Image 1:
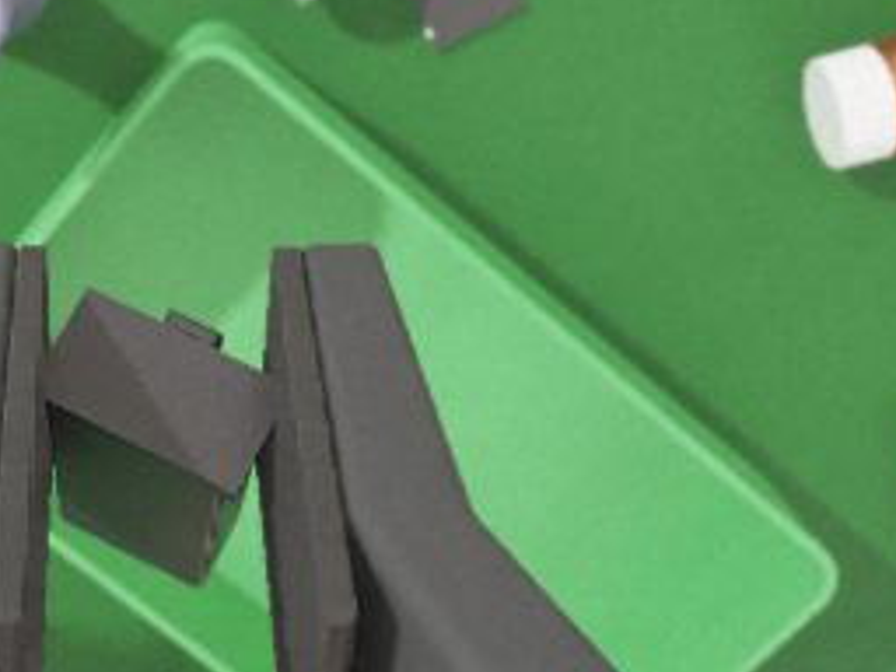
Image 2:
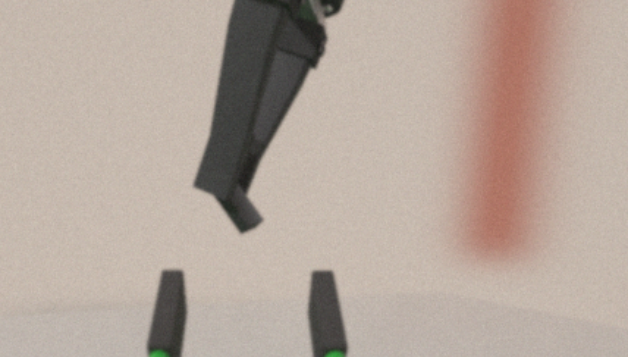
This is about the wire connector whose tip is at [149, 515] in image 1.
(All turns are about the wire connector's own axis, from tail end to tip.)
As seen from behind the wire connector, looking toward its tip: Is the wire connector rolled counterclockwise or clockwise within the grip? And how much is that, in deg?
clockwise, 28°
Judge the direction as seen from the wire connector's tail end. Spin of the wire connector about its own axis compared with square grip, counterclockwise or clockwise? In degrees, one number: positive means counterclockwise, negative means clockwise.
-28
